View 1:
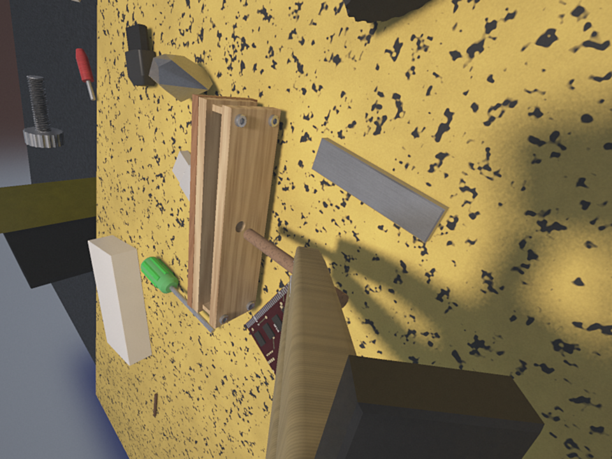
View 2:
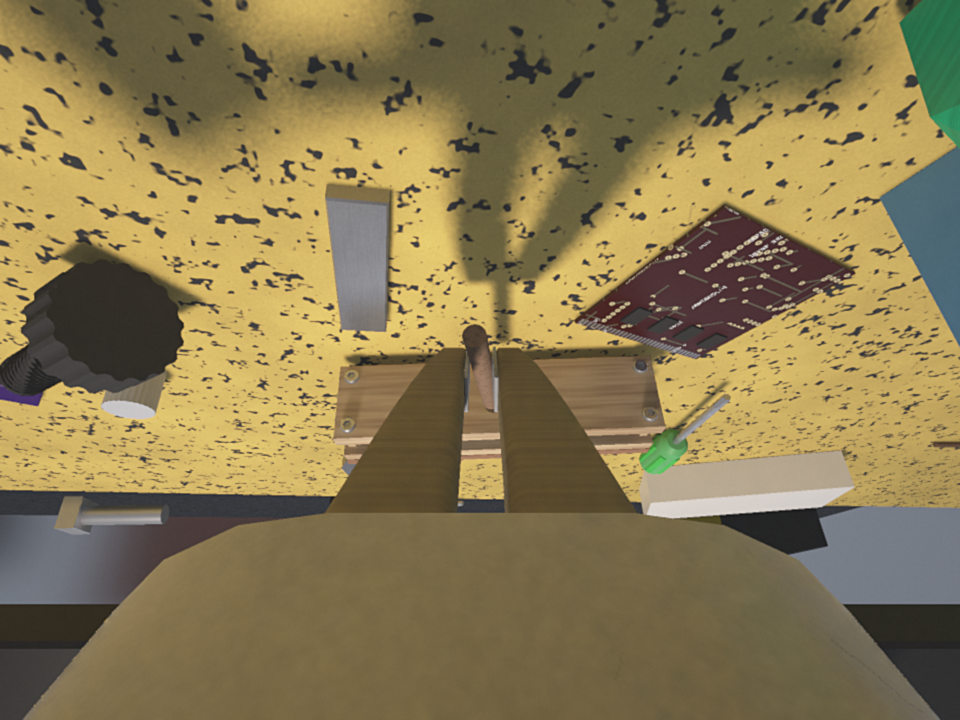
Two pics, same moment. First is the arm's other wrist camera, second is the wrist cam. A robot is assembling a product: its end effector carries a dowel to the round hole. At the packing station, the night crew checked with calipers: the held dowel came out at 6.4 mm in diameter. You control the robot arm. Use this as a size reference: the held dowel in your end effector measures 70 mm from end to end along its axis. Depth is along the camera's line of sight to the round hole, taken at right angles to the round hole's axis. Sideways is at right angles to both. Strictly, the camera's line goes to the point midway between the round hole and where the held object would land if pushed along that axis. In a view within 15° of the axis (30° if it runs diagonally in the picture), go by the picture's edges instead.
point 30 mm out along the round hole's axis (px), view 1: (278, 250)
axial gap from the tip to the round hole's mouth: 10 mm
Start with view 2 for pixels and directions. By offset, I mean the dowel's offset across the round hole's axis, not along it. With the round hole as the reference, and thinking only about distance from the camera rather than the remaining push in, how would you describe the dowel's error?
Closer to the camera than the target
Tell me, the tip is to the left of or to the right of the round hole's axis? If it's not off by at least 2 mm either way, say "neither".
neither
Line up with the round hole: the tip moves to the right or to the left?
right
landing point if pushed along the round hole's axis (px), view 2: (490, 411)
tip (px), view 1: (248, 234)
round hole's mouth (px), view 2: (493, 405)
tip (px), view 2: (491, 401)
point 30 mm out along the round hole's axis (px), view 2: (494, 370)
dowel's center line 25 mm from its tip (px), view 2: (486, 383)
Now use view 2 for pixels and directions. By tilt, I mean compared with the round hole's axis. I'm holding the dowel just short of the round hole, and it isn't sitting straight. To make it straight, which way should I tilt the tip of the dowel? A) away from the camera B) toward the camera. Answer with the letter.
B
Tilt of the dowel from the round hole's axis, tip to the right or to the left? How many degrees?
4° right
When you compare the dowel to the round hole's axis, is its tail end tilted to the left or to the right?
left
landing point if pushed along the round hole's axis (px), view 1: (236, 226)
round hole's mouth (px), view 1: (240, 226)
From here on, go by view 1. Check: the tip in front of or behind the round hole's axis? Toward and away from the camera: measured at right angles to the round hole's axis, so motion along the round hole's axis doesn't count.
in front
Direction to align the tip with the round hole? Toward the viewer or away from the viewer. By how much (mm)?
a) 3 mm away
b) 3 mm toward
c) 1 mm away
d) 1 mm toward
a
